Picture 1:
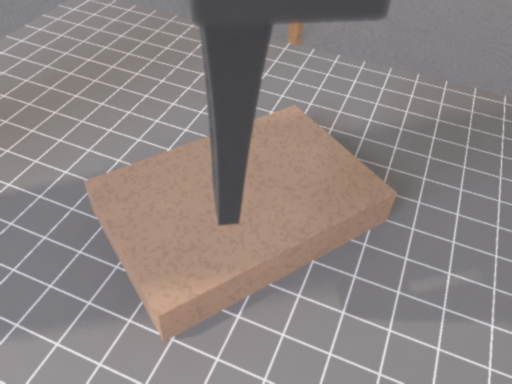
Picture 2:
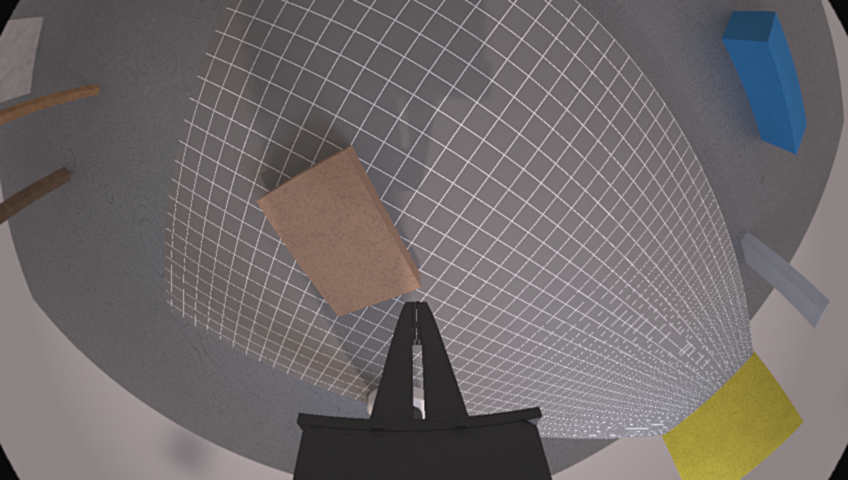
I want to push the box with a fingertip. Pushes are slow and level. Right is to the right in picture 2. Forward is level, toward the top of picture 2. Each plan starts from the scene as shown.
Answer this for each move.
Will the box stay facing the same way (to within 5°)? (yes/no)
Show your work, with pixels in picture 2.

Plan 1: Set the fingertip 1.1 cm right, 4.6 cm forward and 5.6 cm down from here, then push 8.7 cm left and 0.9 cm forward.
Center of mass: [341, 240]
Path: [429, 205] to [312, 196]
Looking along the push, its line passes 3.8 cm right of the center of mass.
Pushing on the right turns it counterclockwise.
Answer: no

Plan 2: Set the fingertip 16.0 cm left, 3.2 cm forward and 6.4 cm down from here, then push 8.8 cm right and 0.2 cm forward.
Center of mass: [341, 240]
Path: [234, 223] to [323, 217]
Looking along the push, its line passes 2.0 cm left of the center of mass.
Pushing on the left turns it clockwise.
Answer: no

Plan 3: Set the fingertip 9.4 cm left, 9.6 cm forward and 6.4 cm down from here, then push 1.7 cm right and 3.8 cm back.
Center of mass: [341, 240]
Path: [286, 142] to [312, 189]
The line of the push goes through the center of mass.
That leaves almost no lever to turn it.
Answer: yes
